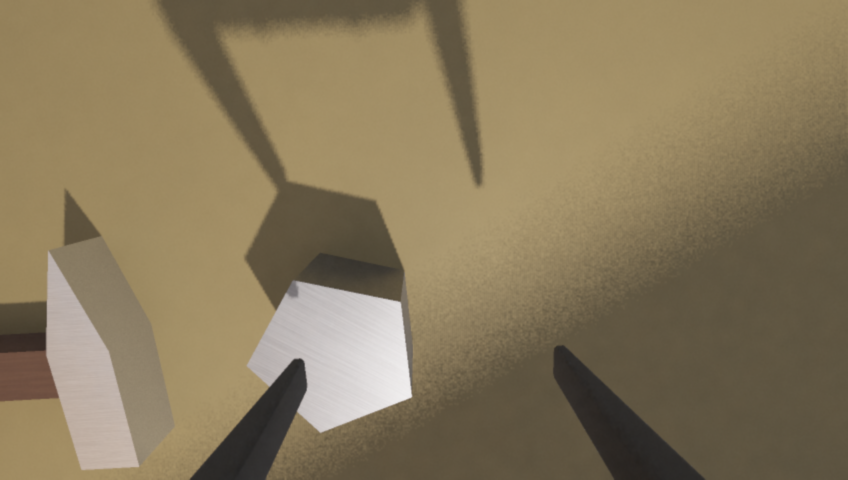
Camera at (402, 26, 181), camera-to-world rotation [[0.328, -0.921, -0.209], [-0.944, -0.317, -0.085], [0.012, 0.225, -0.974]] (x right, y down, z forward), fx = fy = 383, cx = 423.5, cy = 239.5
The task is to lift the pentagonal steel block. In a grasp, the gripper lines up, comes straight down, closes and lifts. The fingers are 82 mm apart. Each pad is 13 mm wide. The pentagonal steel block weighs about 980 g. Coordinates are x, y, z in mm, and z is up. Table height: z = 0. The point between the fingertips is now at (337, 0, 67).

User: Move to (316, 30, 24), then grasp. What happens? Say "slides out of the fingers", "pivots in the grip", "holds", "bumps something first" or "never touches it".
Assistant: holds

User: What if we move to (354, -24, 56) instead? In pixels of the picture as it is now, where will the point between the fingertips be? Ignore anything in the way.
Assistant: (507, 328)

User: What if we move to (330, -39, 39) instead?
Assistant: (510, 370)
